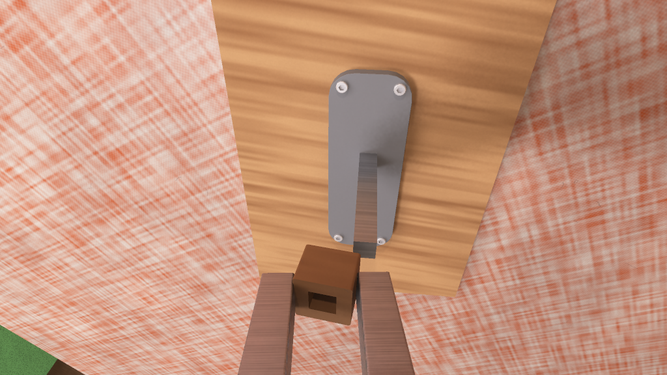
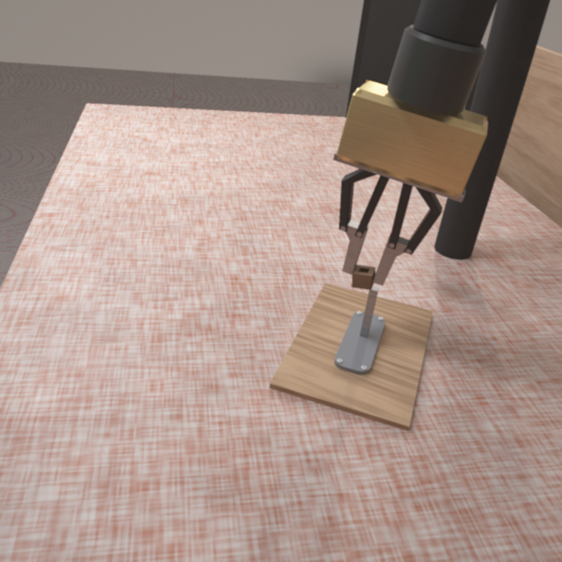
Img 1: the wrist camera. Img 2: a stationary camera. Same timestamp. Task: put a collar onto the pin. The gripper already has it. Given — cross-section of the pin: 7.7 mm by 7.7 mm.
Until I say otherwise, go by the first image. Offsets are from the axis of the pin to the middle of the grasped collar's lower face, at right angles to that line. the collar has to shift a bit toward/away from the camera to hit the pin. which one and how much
toward, 5.1 mm
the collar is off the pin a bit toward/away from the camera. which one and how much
away, 5.1 mm
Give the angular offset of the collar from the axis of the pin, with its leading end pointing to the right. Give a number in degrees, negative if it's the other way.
8
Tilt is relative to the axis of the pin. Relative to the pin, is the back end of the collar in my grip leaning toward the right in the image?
No
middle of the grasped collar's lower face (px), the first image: (332,266)
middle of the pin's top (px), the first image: (364,250)
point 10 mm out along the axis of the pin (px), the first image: (363,273)
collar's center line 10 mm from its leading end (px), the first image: (325,290)
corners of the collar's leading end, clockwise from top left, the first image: (306,243), (361,253), (358,288), (307,279)
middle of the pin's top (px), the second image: (374,288)
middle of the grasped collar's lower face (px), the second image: (363,284)
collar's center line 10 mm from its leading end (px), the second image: (363,274)
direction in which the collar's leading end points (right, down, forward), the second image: [0.02, 0.87, 0.50]
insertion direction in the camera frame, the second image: [-0.10, 0.84, 0.53]
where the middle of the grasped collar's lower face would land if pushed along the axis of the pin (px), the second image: (362,287)
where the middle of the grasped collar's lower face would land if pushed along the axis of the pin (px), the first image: (334,257)
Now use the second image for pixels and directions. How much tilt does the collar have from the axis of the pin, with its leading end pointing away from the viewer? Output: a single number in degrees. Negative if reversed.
-1
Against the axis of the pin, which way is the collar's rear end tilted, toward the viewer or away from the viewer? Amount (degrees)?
away, 1°
